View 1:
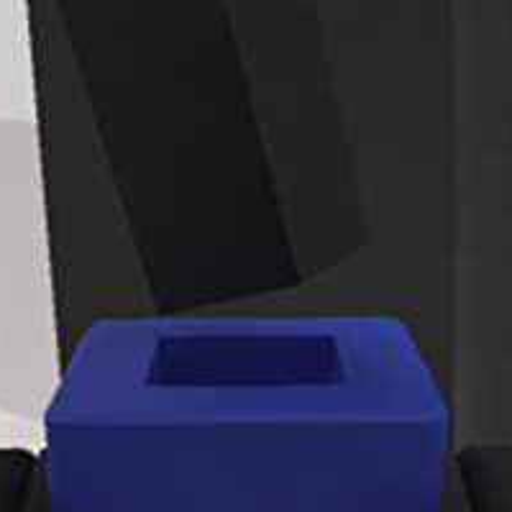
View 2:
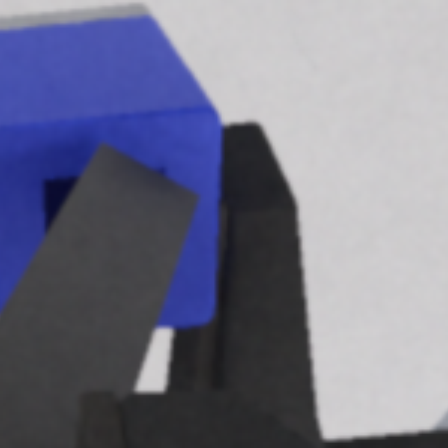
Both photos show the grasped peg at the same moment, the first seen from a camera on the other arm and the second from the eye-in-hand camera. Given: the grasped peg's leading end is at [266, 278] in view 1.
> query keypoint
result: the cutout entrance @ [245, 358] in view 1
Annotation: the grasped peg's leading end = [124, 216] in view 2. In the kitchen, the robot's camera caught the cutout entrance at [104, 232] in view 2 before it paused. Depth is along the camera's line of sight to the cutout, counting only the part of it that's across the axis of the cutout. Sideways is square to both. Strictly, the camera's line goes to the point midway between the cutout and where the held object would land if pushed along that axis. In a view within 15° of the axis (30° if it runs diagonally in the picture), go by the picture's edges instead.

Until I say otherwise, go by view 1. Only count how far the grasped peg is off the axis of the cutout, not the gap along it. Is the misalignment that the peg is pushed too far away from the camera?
Yes
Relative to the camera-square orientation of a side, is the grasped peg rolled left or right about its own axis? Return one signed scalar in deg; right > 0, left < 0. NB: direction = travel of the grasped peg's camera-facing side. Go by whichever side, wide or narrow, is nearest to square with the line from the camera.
-31
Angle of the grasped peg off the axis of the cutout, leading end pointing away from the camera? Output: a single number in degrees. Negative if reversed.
-4
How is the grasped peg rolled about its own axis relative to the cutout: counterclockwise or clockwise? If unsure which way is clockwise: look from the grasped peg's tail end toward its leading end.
clockwise
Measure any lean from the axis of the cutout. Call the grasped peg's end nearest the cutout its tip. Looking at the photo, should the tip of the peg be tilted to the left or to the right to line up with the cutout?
To the left.
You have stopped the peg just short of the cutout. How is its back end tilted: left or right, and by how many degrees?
Left, 17°
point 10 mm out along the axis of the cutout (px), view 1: [244, 166]
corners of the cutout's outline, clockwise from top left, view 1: [158, 336], [333, 335], [346, 385], [144, 386]
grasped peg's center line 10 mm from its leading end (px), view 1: [213, 90]
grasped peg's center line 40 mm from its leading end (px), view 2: [24, 432]
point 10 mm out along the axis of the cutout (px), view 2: [120, 278]
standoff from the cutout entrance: 4 mm
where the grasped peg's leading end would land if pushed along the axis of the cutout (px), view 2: [117, 200]
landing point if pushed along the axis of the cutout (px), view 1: [265, 346]
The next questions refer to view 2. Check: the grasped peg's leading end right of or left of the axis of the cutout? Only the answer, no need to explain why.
right
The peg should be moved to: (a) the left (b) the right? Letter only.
a
